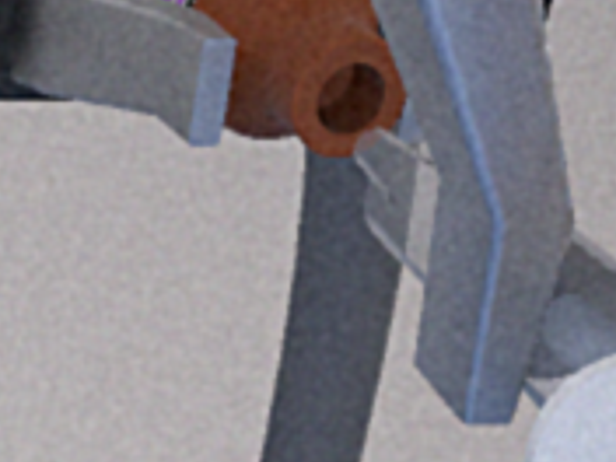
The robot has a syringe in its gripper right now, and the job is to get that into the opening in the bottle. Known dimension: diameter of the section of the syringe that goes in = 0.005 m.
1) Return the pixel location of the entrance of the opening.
[350, 99]

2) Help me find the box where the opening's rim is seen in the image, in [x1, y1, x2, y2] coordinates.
[316, 63, 385, 135]

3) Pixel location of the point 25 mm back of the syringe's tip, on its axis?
[451, 218]

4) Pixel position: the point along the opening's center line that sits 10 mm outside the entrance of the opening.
[376, 121]

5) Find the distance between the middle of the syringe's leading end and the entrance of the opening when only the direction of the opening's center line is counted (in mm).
18

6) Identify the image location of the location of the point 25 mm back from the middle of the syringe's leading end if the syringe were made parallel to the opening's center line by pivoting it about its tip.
[451, 218]

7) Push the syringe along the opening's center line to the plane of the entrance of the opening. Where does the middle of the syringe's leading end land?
[327, 106]

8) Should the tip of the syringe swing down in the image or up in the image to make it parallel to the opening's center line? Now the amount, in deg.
0°

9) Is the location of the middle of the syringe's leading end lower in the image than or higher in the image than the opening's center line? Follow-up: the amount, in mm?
1 mm lower

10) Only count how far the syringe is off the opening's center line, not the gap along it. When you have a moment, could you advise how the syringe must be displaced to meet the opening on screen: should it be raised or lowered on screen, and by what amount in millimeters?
Raised, 1 mm

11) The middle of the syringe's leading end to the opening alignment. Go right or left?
right

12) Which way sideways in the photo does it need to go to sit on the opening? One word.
right

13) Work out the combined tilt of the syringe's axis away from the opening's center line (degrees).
0
